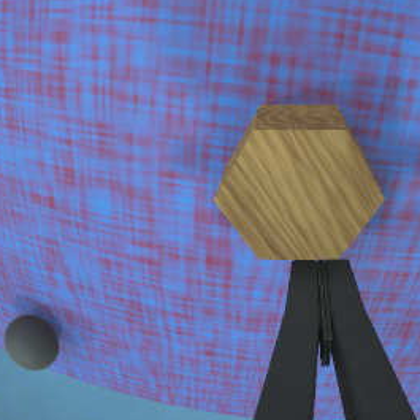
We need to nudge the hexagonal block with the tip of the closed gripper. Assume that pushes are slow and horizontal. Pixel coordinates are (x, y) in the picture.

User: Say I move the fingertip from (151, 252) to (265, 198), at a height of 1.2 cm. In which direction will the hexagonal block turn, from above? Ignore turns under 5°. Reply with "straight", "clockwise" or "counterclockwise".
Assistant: straight
